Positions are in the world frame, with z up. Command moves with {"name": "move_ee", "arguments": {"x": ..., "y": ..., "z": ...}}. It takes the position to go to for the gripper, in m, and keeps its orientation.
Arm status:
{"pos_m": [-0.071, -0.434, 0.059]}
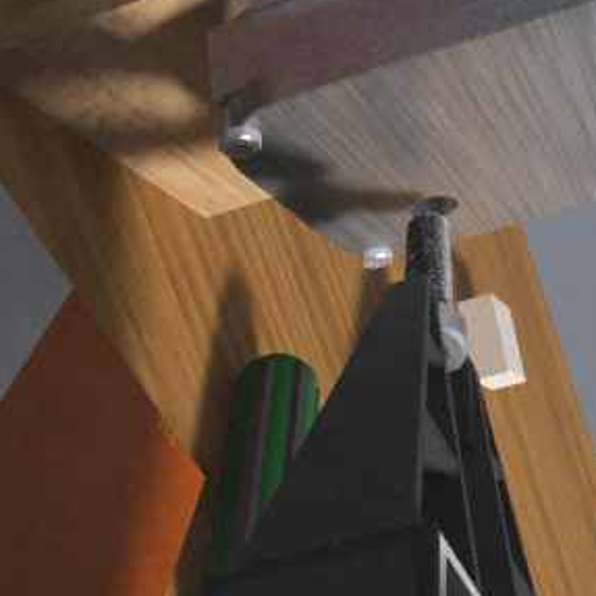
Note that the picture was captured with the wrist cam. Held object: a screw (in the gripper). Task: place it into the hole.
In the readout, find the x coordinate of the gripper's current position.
-0.071
